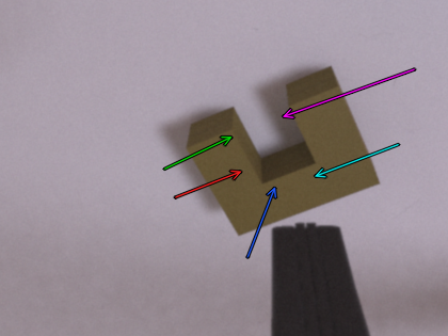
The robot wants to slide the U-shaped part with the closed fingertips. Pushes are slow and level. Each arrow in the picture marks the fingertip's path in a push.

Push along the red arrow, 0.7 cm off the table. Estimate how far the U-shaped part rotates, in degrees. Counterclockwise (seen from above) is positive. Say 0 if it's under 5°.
0
